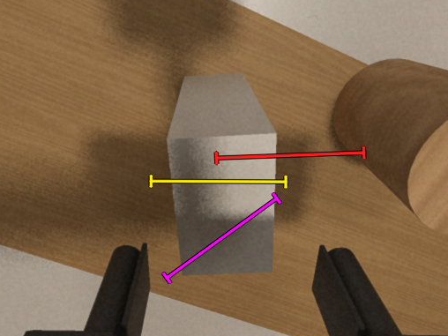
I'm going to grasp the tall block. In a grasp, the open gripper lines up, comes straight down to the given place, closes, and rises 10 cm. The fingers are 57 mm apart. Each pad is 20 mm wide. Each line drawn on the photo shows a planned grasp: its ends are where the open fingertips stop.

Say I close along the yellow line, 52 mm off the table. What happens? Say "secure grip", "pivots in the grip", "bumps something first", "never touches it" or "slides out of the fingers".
secure grip
